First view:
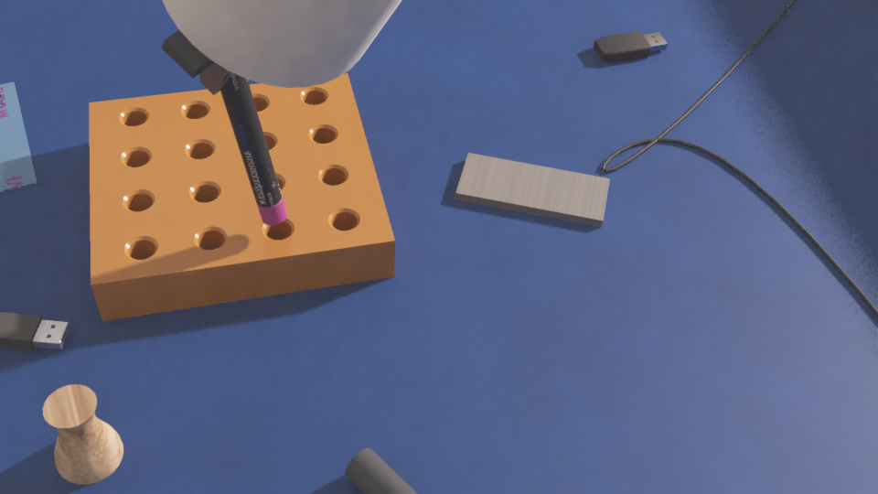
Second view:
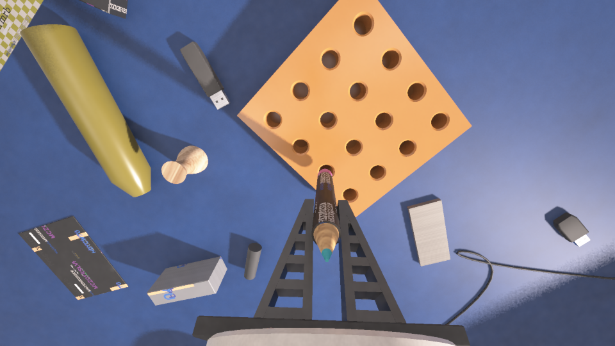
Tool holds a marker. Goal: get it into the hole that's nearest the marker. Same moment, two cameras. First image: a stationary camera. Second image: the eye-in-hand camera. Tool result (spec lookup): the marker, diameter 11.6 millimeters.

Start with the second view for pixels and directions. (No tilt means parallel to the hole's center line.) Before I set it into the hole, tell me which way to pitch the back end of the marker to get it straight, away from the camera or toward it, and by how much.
Away from the camera by 9°
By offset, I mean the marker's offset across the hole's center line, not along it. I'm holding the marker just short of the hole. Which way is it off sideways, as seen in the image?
Left.
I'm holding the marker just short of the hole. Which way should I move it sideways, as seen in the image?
Right.
